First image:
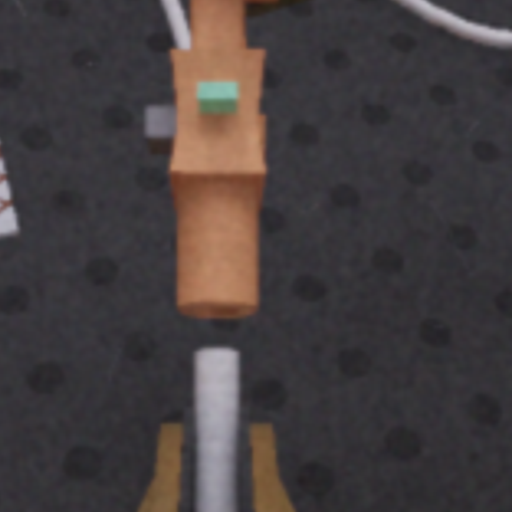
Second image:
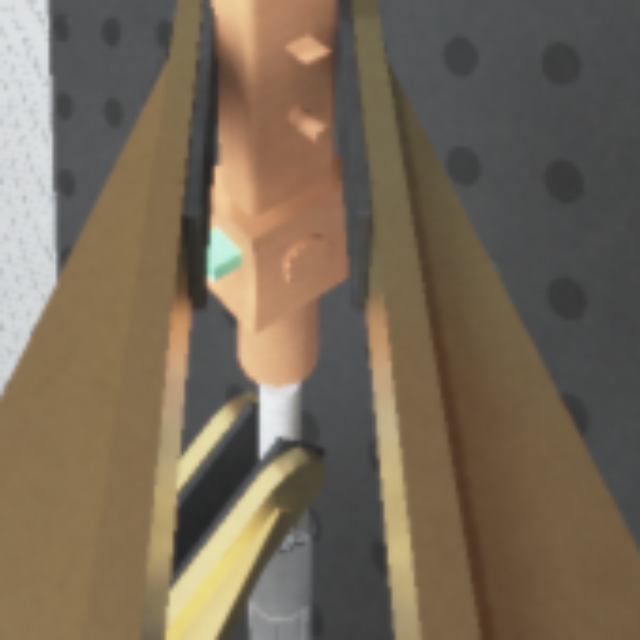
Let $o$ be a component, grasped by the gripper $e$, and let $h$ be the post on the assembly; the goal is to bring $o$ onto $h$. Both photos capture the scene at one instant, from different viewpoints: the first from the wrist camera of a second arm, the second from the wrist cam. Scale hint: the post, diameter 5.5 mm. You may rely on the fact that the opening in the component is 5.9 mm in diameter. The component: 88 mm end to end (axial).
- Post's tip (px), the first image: (216, 352)
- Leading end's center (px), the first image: (217, 311)
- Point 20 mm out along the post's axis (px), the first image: (217, 202)
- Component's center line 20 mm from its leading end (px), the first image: (217, 162)
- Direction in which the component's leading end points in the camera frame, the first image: [0.00, 0.99, -0.14]
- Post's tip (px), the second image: (279, 379)
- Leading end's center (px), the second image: (278, 354)
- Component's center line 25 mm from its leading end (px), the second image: (277, 219)
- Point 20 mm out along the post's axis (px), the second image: (278, 278)
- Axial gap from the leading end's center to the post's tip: 5 mm
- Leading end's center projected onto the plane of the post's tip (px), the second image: (278, 380)
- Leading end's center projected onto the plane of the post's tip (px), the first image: (217, 352)
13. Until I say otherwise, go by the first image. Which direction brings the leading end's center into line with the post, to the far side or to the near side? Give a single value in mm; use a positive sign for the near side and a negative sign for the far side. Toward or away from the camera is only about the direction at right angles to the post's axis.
0
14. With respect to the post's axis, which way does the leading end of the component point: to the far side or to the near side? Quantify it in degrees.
0 deg
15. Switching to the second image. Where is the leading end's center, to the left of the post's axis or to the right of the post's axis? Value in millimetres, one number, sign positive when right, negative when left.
0
